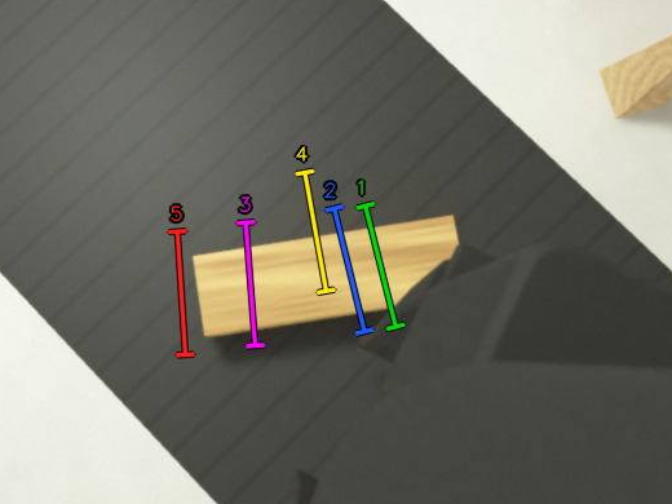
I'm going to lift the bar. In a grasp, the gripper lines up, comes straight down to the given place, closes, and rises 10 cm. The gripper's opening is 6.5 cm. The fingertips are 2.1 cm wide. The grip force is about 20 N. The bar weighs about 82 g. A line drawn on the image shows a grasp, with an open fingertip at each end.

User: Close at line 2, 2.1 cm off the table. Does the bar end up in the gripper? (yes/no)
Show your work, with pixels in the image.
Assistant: Open fingertips: [334, 208] and [364, 331]
Way in: clear.
The fingers overlap it by 0.4 cm from their tips.
Width at the pads: 4.1 cm
Once gripped, the pads press on it head-on.
Weight: about 82 g
Center of mass: [327, 278], 1.1 cm horizontally from the middle of where it's gripped
The pads can hold that.
Answer: yes
